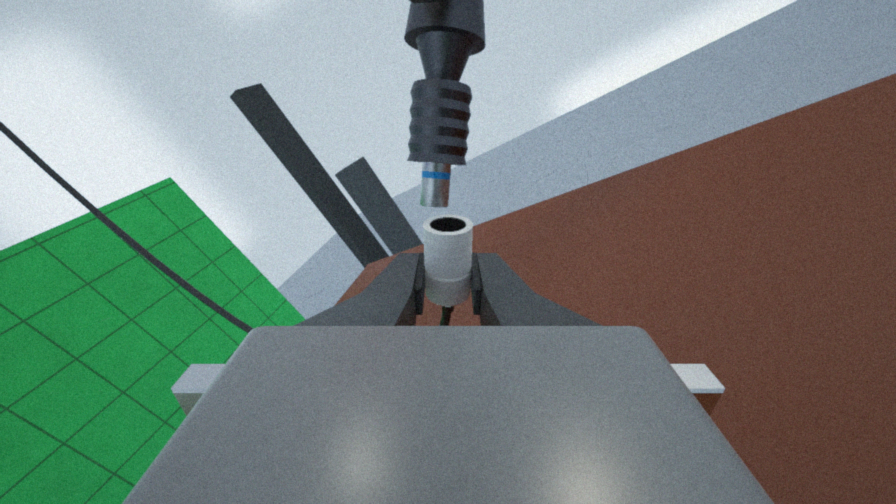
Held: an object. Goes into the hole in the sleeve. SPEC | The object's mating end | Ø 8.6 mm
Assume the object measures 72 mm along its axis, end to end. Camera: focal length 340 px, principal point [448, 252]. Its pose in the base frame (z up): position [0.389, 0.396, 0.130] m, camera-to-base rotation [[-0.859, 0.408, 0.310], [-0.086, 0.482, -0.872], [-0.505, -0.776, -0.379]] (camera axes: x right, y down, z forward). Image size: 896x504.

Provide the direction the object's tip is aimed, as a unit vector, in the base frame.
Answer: [0.53, 0.28, -0.80]

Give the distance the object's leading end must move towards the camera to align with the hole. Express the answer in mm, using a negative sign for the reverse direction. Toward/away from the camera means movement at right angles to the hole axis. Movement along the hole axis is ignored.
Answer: 10.6

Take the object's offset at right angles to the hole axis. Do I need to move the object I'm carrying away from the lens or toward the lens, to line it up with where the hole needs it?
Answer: I need to move it toward the lens.

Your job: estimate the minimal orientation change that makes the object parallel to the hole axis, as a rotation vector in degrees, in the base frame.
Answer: [-14, 3, -8]

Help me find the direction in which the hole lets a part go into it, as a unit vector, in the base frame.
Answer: [0.51, 0.00, -0.86]

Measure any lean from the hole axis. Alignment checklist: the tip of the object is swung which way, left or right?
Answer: left

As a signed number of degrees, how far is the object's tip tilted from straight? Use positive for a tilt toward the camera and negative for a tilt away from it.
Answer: +16.0°

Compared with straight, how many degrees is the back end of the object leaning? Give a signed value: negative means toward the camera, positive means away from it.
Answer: +16.0°

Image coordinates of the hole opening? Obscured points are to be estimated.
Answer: [448, 224]

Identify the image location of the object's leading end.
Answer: [434, 205]

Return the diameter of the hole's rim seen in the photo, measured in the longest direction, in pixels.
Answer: 35

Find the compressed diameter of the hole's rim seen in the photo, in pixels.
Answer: 14

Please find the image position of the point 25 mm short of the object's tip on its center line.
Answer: [439, 118]

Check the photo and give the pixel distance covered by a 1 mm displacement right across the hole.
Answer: 3.6

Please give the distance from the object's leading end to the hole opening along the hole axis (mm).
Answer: 1.3

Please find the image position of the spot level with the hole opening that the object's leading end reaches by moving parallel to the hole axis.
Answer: [434, 210]
